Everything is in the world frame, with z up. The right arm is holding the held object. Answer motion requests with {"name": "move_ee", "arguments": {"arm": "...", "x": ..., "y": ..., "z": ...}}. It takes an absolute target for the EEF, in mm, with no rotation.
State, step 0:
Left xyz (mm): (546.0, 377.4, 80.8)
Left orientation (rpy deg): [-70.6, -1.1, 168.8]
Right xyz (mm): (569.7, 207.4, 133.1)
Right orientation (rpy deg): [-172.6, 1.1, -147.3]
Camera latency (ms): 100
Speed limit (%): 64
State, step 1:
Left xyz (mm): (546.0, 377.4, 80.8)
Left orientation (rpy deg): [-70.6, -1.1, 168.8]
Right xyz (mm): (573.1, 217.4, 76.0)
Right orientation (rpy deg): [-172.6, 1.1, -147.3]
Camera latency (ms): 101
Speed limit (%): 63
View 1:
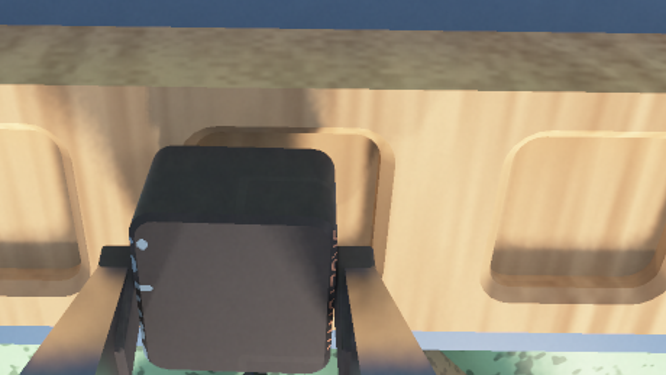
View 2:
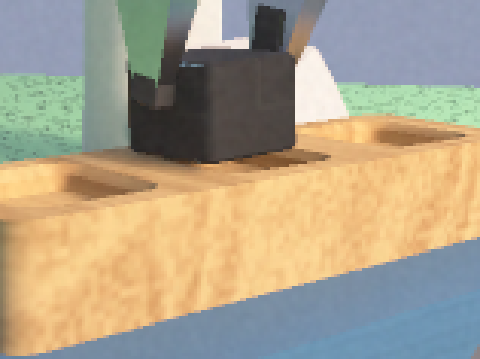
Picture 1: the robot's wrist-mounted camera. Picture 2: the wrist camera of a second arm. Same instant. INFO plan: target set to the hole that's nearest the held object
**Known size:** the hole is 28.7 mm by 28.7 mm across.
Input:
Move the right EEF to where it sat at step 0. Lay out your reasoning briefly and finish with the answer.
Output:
Now at (573.1, 217.4, 76.0)
Move by (-3.4, -10.0, 57.1)
x: 573.1 - 3.4 = 569.7
y: 217.4 - 10.0 = 207.4
z: 76.0 + 57.1 = 133.1
Final answer: {"name": "move_ee", "arguments": {"arm": "right", "x": 569.7, "y": 207.4, "z": 133.1}}

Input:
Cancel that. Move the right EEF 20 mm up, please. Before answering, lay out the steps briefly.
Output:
Now at (573.1, 217.4, 76.0)
Move by (0.0, 0.0, 20.0)
x: 573.1 + 0.0 = 573.1
y: 217.4 + 0.0 = 217.4
z: 76.0 + 20.0 = 96.0
Final answer: {"name": "move_ee", "arguments": {"arm": "right", "x": 573.1, "y": 217.4, "z": 96.0}}

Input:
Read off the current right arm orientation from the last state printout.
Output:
[-172.6, 1.1, -147.3]
